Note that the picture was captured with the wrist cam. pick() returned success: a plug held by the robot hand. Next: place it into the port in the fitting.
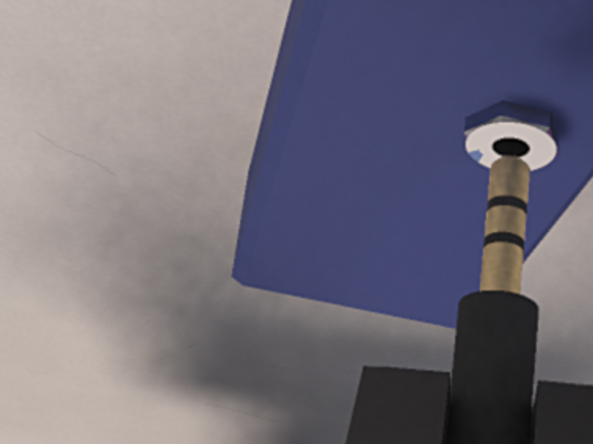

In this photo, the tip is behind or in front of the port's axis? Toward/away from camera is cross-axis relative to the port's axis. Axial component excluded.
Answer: In front

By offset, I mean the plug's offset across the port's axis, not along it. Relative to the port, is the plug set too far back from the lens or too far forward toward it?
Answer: Too far forward toward the lens, 8.2 mm.

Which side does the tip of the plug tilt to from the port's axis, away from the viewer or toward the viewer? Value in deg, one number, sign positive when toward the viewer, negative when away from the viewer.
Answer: 0
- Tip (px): x=510, y=163
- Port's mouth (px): x=510, y=147
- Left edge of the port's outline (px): x=491, y=145
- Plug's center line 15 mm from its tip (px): x=497, y=318
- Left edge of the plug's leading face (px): x=497, y=162
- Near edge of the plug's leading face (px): x=511, y=155
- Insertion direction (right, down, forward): [0.10, -0.95, 0.28]
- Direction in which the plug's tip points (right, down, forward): [0.09, -0.96, 0.28]
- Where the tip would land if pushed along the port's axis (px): x=516, y=98
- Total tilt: 0°
